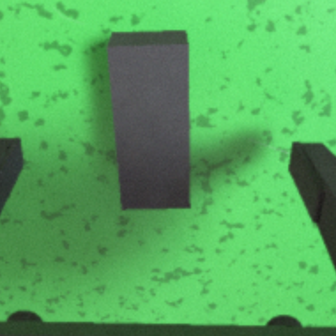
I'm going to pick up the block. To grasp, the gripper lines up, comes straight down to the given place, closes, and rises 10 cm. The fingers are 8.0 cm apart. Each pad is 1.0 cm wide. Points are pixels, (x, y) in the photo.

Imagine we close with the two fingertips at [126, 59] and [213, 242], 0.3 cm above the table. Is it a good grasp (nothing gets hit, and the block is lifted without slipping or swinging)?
No
